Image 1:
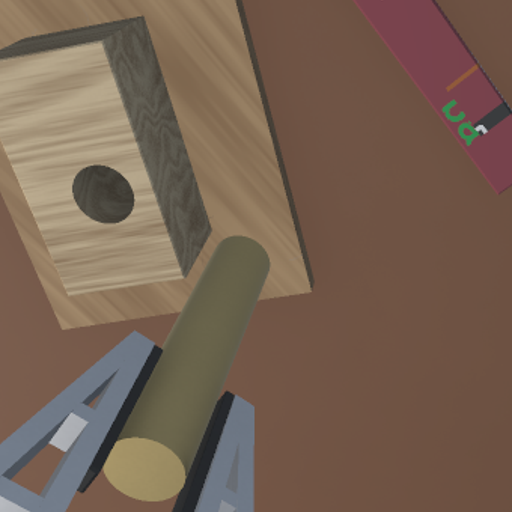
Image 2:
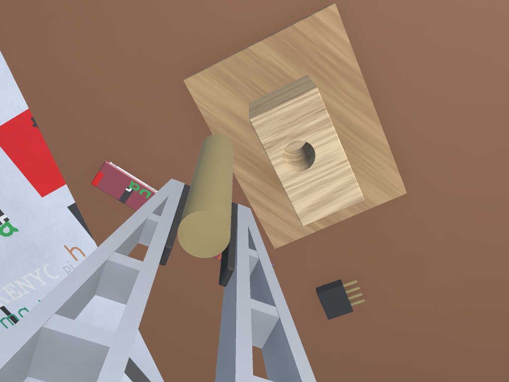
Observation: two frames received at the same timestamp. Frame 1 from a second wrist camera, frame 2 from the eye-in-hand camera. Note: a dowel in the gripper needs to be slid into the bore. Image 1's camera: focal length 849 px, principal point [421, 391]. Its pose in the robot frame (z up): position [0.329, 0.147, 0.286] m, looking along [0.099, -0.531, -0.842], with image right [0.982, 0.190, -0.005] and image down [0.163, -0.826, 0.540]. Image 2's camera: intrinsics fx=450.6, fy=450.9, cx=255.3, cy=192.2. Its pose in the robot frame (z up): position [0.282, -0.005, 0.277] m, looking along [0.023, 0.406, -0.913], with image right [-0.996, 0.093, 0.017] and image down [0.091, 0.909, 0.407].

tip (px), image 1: [241, 261]
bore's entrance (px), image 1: [103, 195]
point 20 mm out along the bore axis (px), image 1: [74, 226]
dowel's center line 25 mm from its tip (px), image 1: [218, 312]
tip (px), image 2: [217, 149]
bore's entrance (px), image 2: [298, 156]
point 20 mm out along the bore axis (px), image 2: [304, 172]
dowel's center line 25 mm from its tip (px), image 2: [214, 168]
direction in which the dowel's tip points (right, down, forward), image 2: [-0.03, -0.37, 0.93]
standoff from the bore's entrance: 5.6 mm
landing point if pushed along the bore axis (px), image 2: [218, 145]
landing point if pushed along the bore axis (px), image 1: [245, 252]
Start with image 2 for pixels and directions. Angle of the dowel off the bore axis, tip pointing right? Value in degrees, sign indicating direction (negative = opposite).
-1
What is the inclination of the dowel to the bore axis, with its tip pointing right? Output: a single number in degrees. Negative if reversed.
-1
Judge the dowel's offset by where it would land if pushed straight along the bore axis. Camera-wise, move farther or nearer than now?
Farther
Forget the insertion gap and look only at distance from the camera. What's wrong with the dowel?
Too close to the camera.
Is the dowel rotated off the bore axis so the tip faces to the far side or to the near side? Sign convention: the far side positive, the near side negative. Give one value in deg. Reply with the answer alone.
2
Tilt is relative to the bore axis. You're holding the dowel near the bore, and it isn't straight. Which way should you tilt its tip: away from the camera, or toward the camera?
toward
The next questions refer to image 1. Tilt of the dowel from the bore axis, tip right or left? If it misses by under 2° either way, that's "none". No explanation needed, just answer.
none
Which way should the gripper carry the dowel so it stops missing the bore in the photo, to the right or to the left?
It should carry it to the left.
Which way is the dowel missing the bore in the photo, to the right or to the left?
It's missing it to the right.
